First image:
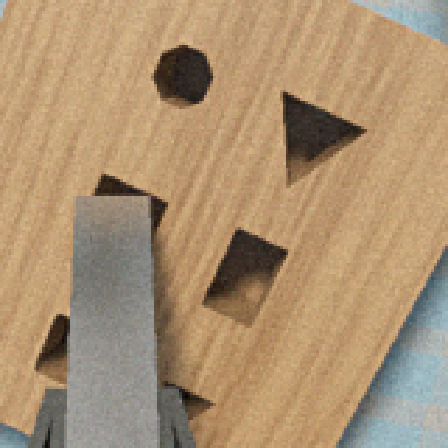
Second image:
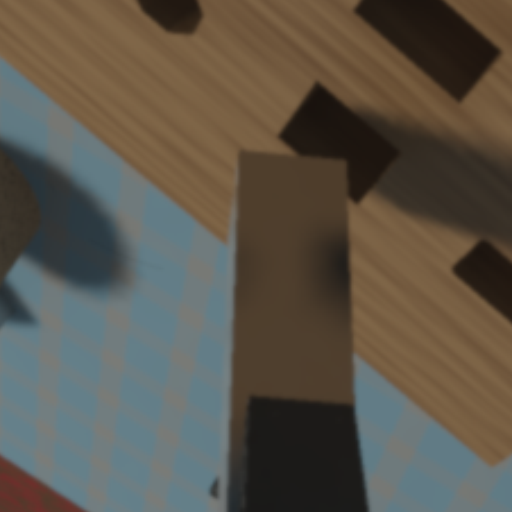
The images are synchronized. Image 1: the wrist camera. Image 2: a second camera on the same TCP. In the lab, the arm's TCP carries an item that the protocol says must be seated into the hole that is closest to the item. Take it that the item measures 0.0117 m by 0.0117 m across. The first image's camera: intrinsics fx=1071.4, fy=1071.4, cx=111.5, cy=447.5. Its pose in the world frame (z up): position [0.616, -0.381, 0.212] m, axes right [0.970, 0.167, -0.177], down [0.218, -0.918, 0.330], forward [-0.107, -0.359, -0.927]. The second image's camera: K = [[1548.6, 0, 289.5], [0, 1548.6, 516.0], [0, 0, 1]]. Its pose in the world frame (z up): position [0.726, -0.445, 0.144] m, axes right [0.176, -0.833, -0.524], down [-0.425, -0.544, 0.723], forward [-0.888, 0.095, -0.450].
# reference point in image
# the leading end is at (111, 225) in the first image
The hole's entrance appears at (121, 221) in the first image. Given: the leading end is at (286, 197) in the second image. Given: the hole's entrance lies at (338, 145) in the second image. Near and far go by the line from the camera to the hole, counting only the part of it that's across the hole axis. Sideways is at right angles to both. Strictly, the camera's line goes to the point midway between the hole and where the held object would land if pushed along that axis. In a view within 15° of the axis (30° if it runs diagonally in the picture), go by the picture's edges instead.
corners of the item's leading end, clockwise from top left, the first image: (74, 195), (149, 195), (147, 254), (76, 254)
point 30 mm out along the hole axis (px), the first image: (86, 249)
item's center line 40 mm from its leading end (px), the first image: (111, 414)
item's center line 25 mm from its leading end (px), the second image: (285, 358)
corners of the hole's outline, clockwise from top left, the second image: (316, 80), (402, 153), (357, 205), (276, 136)
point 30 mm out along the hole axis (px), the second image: (191, 321)
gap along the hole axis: 10.1 mm
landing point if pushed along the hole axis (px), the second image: (332, 141)
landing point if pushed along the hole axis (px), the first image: (122, 217)
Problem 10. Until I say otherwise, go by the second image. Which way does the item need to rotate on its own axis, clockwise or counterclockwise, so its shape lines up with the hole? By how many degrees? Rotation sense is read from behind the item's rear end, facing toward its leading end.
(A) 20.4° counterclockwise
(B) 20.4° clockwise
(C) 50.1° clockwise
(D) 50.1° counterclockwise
B
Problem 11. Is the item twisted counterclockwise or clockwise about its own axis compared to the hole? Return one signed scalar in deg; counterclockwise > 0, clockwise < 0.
20.4
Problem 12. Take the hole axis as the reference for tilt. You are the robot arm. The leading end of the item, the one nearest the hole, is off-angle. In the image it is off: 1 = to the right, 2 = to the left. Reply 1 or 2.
2
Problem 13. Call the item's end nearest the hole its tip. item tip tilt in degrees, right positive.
-24.0
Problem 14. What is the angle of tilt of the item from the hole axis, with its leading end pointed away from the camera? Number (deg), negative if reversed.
22.5
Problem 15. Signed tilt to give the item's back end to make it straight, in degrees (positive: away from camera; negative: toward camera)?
+22.5°
